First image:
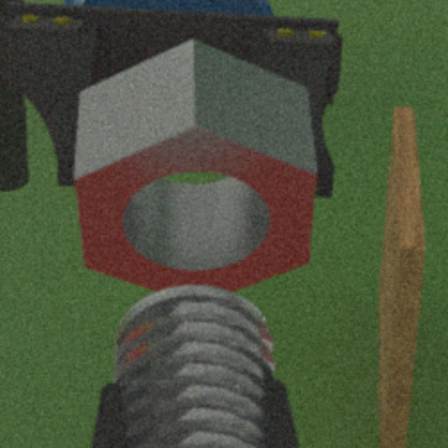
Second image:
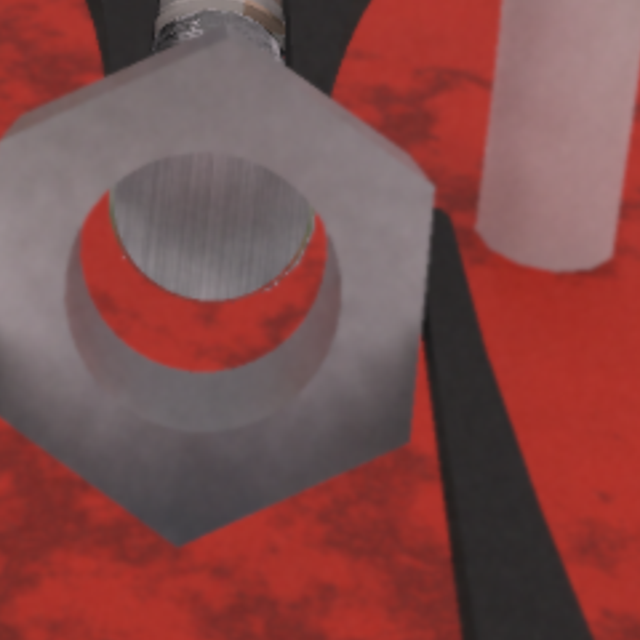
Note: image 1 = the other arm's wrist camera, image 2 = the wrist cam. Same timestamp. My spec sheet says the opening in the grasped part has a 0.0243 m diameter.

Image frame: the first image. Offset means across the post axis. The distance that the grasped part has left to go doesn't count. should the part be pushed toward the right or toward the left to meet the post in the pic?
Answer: toward the left

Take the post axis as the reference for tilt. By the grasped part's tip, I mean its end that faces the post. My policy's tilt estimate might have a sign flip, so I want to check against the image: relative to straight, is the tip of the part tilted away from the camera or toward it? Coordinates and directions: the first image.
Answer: The tip is tilted away from the camera.

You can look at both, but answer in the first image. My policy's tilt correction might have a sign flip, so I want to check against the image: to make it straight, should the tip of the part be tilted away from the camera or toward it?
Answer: The tip should be tilted toward the camera.

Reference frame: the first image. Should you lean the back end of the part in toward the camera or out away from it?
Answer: away

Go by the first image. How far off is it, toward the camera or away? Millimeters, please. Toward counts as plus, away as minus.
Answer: +1.8 mm
